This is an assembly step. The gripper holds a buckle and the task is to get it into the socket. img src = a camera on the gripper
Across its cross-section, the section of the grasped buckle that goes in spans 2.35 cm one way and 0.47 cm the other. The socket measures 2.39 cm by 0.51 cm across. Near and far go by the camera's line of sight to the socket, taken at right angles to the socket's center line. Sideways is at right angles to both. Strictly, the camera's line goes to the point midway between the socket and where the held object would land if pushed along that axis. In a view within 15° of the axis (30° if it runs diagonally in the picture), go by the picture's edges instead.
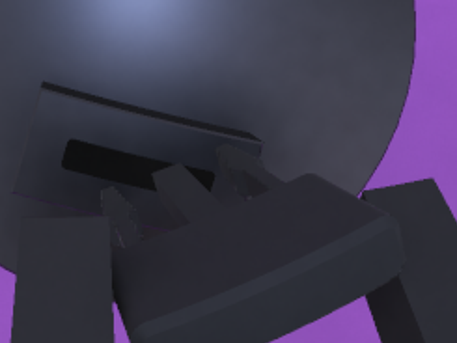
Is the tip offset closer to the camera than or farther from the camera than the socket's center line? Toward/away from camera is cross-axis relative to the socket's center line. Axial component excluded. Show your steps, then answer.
Tip at (169, 180), socket at (139, 171)
Gap along the axis ≈ 1.1 mm
Pushed straight in, it lands at (168, 178)
Its miss has a component of 18.9 px farther from the camera
Scale that way ≈ 6.0 px/mm
Offset = 18.9 / 6.0 = 3.2 mm
Answer: Farther
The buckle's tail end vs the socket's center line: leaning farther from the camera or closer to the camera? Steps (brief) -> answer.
If it were straight, the buckle would be seen about 17° from end-on
It's seen about 22° from end-on
Its tail end leans 22 - 17 = 5° farther from the camera, so its tip points closer to the camera
Answer: Farther
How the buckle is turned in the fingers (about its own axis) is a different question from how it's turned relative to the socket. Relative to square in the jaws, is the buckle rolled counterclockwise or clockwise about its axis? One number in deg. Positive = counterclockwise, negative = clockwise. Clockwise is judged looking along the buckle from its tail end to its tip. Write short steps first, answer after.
Across its tip, its midline runs from (104, 203) to (231, 155)
Square in the fingers, that would run from (100, 186) to (234, 173)
So it's rolled about 16° counterclockwise
Answer: 16
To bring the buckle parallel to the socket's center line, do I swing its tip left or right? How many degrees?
4 degrees right
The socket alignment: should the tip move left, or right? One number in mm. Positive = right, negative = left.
-3.6
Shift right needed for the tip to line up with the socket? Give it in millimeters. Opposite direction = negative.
-3.6
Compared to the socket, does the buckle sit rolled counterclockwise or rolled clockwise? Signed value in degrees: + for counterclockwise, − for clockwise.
34
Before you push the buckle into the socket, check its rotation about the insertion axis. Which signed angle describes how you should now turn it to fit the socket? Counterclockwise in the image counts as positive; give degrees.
-34°
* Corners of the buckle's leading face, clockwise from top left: (99, 190), (227, 142), (235, 168), (108, 217)
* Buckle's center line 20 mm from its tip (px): (206, 224)
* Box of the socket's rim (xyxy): [59, 137, 216, 202]
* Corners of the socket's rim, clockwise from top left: (68, 137), (216, 172), (207, 202), (59, 167)
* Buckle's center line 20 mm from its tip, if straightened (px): (191, 220)
